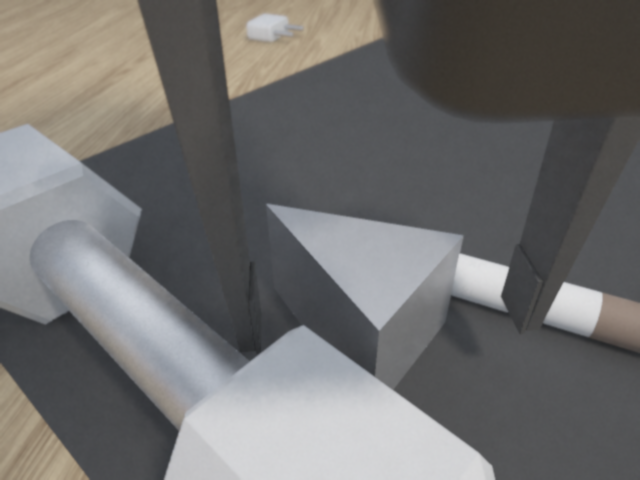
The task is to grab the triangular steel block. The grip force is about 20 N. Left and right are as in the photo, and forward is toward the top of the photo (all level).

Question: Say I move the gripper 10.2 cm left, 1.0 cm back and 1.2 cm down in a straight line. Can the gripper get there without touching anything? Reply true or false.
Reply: false
